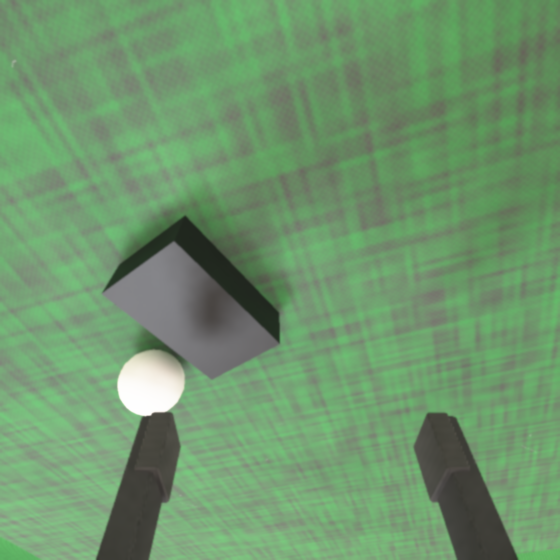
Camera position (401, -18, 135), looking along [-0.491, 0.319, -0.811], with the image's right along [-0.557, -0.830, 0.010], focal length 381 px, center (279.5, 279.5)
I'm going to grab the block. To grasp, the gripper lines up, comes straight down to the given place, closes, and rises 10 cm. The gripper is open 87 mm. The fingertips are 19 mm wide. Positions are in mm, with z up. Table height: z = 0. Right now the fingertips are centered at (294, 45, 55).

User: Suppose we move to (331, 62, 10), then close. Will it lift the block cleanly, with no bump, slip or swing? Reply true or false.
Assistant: true

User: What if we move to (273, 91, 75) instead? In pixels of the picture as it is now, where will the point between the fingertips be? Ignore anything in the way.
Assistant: (228, 540)

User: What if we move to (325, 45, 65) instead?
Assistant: (244, 409)
